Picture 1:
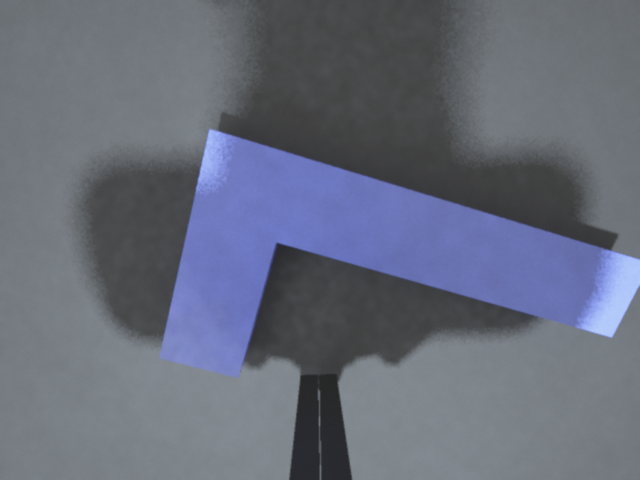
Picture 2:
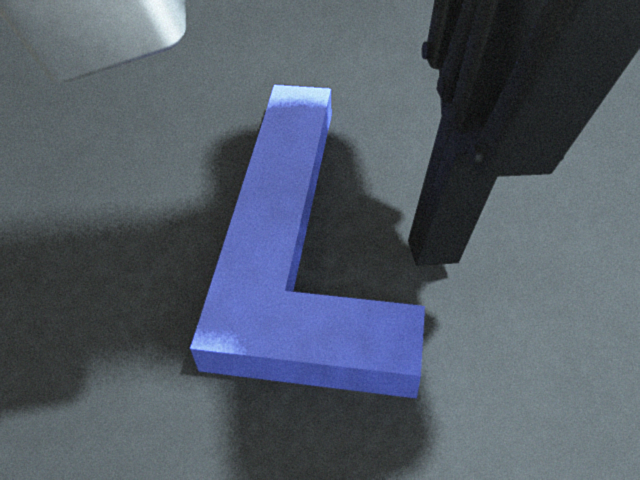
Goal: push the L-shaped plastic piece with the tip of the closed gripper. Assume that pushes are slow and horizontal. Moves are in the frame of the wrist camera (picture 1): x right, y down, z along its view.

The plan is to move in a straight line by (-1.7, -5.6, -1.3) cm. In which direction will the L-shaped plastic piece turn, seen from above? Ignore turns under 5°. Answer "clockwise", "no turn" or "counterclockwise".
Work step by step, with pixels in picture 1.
The push goes from (318, 393) to (254, 197).
In picture 1, it goes mostly up.
The center of mass is at (367, 250).
The push's line passes left of the center of mass.
Pushing up, left of the center of mass, turns it clockwise.
Answer: clockwise
